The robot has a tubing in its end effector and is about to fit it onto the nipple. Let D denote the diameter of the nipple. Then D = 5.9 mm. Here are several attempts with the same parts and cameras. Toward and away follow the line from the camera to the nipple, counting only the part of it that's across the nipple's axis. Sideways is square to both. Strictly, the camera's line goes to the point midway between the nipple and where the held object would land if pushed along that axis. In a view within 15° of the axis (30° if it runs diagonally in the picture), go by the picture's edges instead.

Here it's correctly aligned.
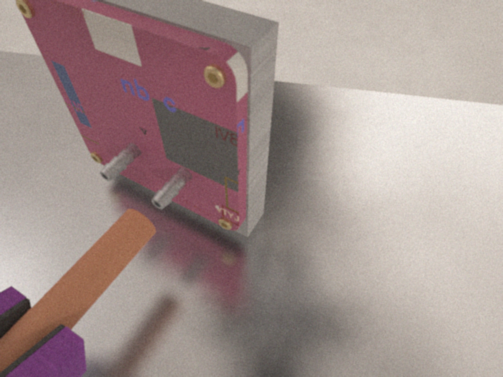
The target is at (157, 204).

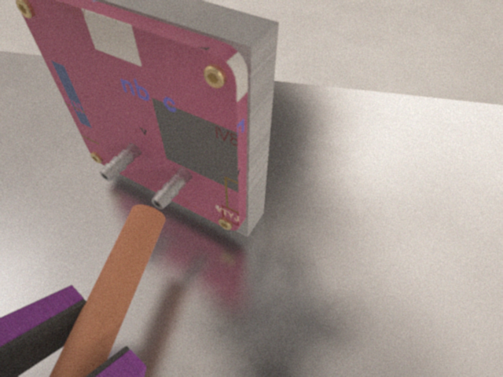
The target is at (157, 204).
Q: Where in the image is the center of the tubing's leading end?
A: (149, 213)

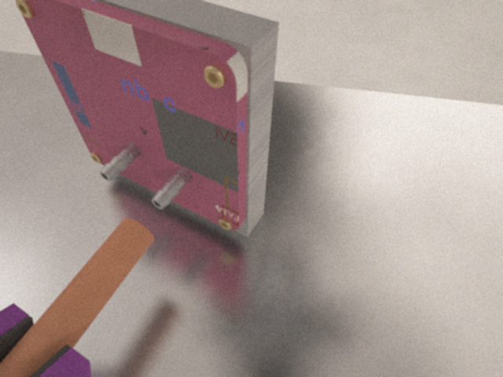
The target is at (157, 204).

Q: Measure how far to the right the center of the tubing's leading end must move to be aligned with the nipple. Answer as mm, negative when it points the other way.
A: -1.2

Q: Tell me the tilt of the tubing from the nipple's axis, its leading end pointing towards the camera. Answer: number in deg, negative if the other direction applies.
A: -2.4

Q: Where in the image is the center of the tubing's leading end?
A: (138, 229)

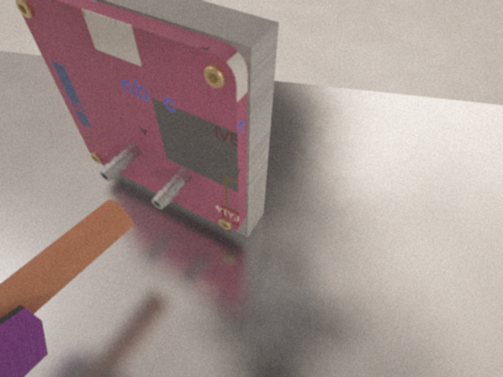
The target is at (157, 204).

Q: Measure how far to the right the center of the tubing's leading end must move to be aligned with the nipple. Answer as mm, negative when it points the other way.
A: 6.6

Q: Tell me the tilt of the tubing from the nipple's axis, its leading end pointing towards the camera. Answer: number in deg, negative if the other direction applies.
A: -1.7

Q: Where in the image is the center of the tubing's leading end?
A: (120, 213)

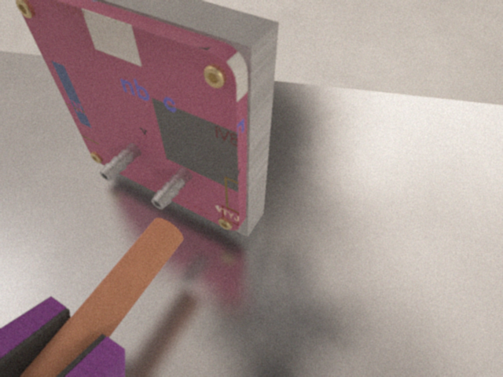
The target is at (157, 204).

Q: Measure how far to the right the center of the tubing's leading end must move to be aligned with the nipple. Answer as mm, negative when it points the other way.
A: -8.4

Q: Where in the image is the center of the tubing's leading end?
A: (169, 229)

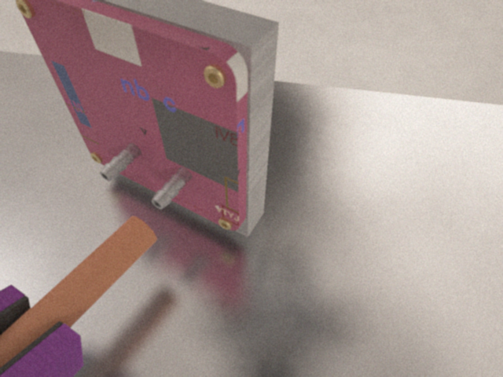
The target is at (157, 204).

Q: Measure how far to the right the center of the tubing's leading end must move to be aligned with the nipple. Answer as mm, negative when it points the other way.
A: -2.2

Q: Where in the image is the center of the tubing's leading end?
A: (144, 228)

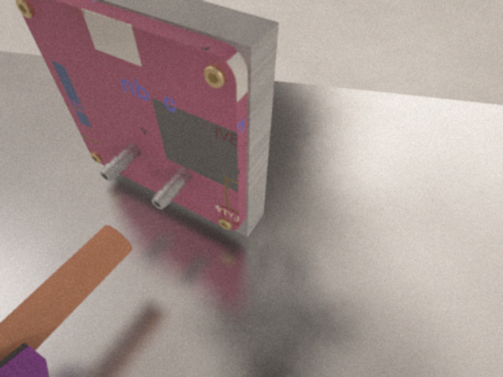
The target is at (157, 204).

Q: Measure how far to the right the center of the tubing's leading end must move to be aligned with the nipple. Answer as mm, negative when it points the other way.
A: 1.7

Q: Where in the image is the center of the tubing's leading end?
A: (119, 237)

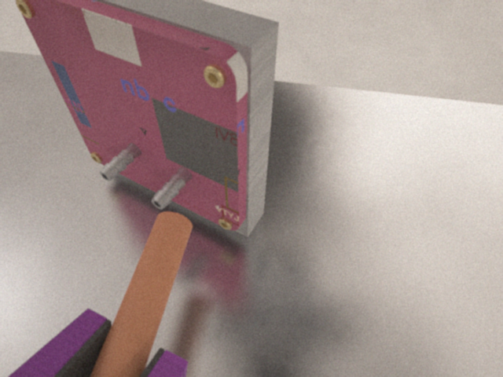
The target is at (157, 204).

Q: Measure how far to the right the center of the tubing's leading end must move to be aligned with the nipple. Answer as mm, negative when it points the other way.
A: -8.1

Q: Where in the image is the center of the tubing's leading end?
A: (175, 221)
